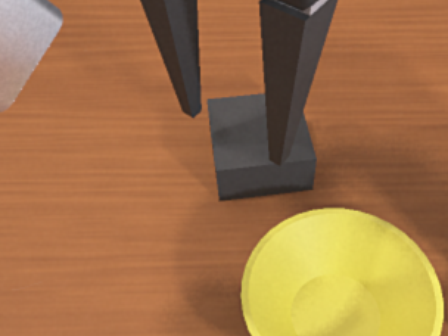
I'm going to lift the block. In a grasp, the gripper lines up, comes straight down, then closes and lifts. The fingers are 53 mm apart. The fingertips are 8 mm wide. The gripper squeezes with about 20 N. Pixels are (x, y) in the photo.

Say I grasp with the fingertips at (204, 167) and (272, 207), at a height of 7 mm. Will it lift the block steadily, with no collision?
No.
